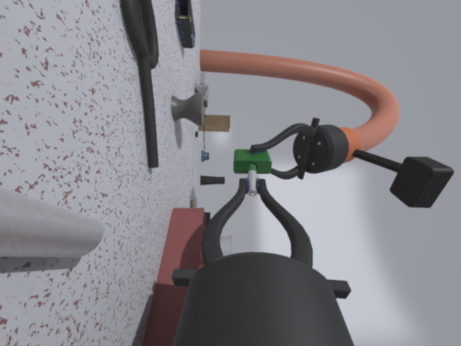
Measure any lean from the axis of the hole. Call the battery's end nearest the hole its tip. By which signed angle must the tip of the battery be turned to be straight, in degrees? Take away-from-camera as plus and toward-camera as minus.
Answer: +11°
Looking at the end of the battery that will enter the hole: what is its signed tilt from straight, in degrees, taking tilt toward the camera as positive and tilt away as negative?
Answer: 11°
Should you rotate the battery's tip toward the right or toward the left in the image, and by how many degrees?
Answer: Toward the left, 4°
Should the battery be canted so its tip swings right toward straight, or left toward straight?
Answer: Left
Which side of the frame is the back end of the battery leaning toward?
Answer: Left
